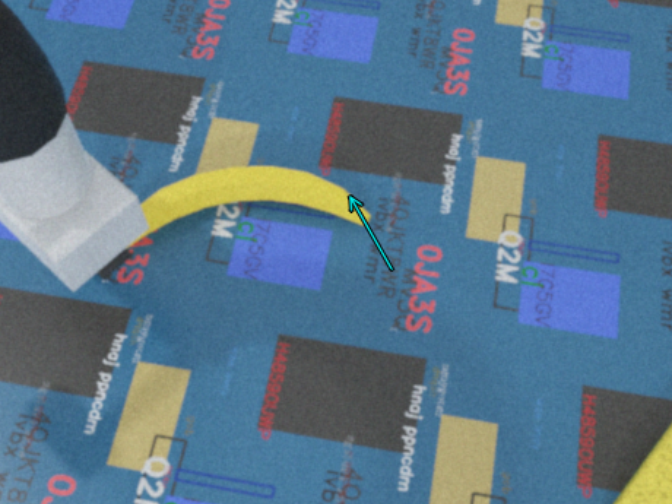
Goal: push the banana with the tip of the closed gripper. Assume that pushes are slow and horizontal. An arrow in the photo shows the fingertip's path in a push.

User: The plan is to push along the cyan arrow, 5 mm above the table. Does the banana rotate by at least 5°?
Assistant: Yes.
